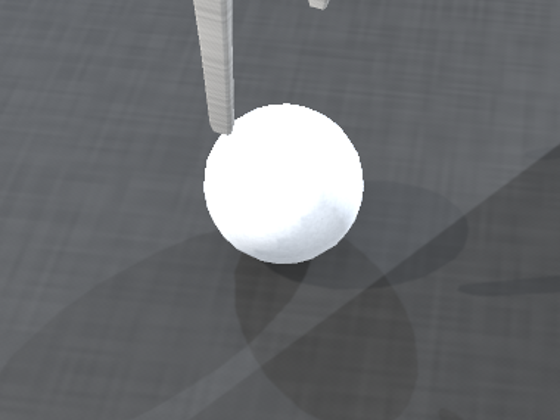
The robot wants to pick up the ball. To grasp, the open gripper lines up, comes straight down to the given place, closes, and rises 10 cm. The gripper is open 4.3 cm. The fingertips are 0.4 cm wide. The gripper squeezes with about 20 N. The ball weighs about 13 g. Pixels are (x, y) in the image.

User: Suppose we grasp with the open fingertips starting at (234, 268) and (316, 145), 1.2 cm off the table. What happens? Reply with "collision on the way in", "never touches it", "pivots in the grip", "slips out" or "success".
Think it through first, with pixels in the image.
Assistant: Way in: clear.
The fingers overlap it by 2.3 cm from their tips.
Width at the pads: 3.3 cm
Once gripped, the pads press on it head-on.
Weight: about 13 g
Center of mass: (284, 184), 0.1 cm horizontally from the middle of where it's gripped
The pads can hold that.
Answer: success
